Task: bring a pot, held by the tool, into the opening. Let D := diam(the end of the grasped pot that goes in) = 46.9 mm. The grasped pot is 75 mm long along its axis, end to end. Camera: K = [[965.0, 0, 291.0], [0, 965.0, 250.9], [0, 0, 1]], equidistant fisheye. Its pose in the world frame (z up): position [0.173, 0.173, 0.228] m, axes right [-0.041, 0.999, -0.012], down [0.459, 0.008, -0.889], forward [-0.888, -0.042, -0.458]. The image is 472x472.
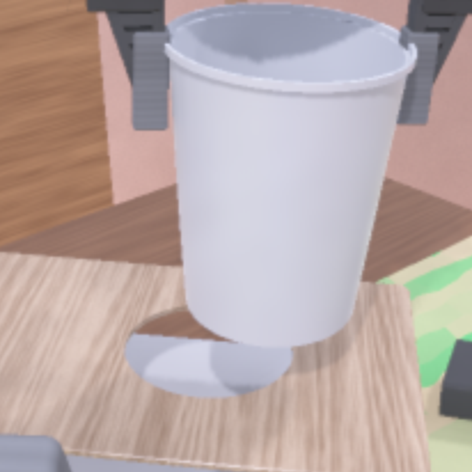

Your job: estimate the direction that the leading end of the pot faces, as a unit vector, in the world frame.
[-0.05, -0.09, -0.99]
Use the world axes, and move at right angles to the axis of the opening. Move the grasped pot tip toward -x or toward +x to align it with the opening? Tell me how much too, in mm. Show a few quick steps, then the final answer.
Move to the right ≈ -16.9 mm, along [-0.06, 0.99, -0.08]
Move away from the viewer ≈ 6.5 mm, along [-1.00, -0.06, 0.01]
x: -16.9 × -0.06 + 6.5 × -1.0 = -5.5 mm
Answer: -x, 5.5 mm
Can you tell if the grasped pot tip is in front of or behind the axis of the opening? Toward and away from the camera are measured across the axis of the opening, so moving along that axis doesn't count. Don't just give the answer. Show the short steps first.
Leading end at (269, 297), opening at (208, 347)
Gap along the axis ≈ 22.0 mm
Pushed straight in, it lands at (265, 362)
Its miss has a component of 12.3 px toward the viewer
Scale that way ≈ 1.89 px/mm
Offset = 12.3 / 1.89 = 6.5 mm
Answer: in front
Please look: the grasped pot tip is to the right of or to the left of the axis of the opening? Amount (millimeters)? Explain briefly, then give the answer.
Leading end at (269, 297), opening at (208, 347)
Gap along the axis ≈ 22.0 mm
Pushed straight in, it lands at (265, 362)
Its miss has a component of 57.6 px to the right
Scale that way ≈ 3.41 px/mm
Offset = 57.6 / 3.41 = 16.9 mm
Answer: right, 16.9 mm
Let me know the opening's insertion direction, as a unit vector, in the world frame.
[0.00, -0.08, -1.00]
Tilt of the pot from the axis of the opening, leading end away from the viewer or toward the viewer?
away
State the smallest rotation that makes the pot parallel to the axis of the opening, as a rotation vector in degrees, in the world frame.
[1, -3, 0]
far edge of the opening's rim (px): (212, 304)
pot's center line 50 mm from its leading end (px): (282, 132)
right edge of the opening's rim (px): (292, 351)
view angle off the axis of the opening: 57 degrees
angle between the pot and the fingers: 0 degrees
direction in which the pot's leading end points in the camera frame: [-0.07, 0.86, 0.51]
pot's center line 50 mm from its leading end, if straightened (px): (281, 128)
